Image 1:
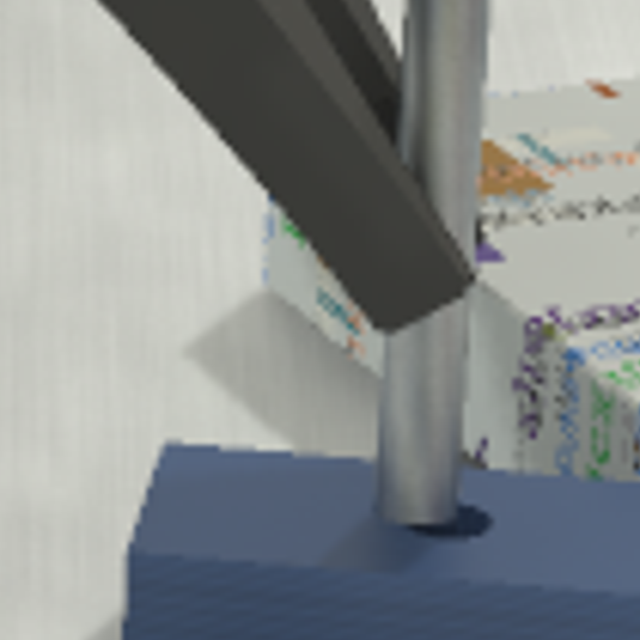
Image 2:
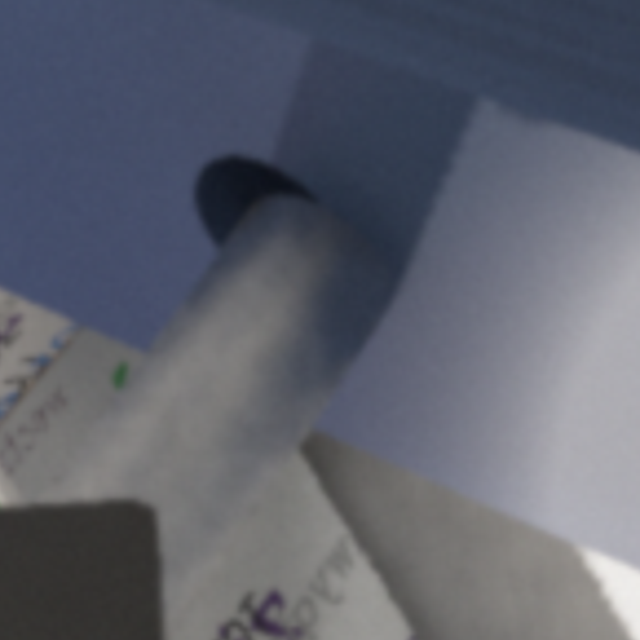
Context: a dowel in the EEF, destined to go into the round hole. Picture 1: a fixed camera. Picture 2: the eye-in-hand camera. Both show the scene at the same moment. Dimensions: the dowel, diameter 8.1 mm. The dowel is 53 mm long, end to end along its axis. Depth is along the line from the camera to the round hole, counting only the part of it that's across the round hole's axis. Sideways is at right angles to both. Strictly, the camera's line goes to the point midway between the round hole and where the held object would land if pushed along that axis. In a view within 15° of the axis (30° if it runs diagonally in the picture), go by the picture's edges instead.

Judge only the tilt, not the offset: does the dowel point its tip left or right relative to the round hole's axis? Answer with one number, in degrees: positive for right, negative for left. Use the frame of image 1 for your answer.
0
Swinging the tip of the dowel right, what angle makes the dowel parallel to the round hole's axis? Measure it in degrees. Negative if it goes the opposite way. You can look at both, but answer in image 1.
0
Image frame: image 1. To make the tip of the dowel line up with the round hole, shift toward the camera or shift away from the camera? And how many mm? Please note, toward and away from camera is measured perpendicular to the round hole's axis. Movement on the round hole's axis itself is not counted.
0.4 mm toward
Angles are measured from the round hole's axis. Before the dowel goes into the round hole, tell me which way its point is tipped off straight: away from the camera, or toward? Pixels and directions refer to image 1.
Toward
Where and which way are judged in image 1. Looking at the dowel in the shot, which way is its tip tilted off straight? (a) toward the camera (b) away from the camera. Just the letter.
a
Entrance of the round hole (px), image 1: (447, 520)
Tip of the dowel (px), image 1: (415, 511)
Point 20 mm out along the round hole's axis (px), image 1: (459, 327)
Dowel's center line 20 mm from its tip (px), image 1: (428, 312)
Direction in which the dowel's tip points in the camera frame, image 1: [-0.07, 0.96, 0.26]
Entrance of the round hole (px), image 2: (268, 226)
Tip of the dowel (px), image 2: (319, 258)
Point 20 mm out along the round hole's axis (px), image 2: (39, 509)
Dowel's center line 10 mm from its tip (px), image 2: (214, 411)
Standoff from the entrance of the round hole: 0.6 mm
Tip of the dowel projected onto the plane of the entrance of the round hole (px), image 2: (324, 251)
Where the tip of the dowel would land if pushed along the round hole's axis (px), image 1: (414, 517)
